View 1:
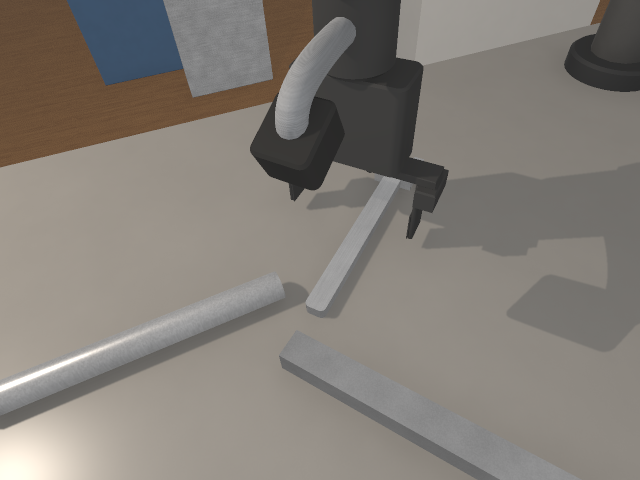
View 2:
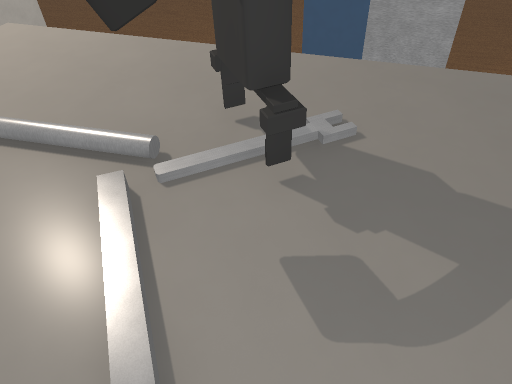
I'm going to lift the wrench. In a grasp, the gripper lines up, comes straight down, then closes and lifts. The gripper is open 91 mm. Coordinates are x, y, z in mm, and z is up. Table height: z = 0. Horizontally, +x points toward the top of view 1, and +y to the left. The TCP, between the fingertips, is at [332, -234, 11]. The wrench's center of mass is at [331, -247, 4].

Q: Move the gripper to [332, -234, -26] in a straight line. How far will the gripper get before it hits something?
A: About 12 mm
